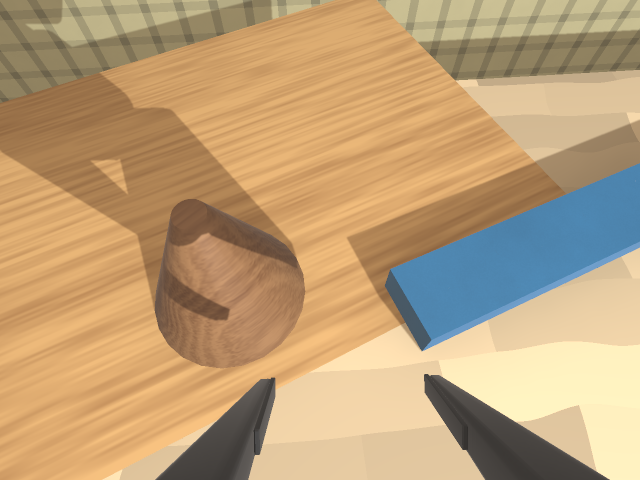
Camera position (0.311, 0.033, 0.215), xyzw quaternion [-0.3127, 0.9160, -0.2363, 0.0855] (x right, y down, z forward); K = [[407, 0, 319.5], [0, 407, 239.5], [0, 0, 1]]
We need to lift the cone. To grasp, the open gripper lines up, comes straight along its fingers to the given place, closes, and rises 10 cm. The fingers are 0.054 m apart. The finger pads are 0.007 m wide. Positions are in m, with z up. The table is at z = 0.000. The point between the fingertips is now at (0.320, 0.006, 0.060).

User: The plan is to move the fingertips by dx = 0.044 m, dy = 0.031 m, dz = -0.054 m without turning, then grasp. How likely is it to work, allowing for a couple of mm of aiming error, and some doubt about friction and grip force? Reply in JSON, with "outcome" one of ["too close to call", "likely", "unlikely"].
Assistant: {"outcome": "unlikely"}
